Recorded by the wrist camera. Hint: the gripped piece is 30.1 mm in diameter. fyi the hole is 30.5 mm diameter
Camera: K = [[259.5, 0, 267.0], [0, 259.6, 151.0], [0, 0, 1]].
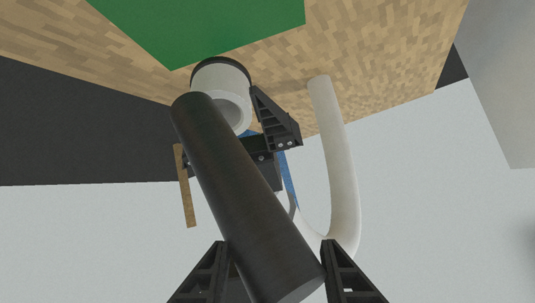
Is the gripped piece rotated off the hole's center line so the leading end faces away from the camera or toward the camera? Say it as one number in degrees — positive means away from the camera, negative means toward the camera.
7
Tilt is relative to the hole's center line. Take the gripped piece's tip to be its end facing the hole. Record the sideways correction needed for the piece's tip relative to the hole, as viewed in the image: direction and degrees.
Right, 23°
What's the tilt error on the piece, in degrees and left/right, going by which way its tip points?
23° left
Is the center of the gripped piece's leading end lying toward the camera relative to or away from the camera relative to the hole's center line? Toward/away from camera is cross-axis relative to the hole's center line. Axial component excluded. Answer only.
toward
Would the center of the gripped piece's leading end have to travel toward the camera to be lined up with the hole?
no
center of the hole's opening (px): (220, 117)
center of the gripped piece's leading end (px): (193, 111)
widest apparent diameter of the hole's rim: 43 px
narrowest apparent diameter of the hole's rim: 32 px
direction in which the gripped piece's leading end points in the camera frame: [-0.48, -0.65, 0.59]
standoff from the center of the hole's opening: 8.4 mm
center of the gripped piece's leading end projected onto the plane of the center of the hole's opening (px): (194, 103)
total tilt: 24°
